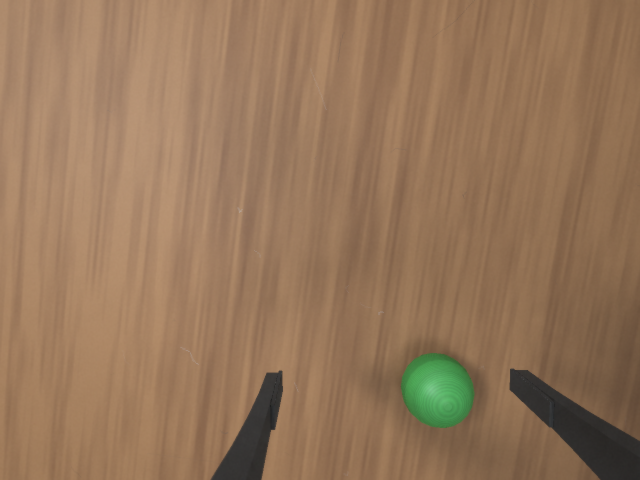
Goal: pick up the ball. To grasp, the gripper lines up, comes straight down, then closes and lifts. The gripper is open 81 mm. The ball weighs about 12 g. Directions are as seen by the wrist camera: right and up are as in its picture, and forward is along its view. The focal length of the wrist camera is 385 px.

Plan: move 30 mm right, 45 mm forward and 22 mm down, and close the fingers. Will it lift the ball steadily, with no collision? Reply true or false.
true

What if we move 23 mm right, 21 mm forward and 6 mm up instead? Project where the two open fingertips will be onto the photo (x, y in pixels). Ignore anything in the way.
(343, 348) and (540, 346)

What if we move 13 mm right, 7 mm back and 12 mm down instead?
(320, 423) and (559, 421)

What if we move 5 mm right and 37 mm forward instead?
(301, 351) and (479, 350)

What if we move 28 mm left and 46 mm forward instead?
(233, 346) and (403, 345)

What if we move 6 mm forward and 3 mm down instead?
(284, 383) and (500, 381)

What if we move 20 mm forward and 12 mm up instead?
(287, 333) and (485, 332)

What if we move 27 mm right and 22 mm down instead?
(358, 441) and (585, 439)

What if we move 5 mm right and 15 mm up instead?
(296, 339) and (522, 337)
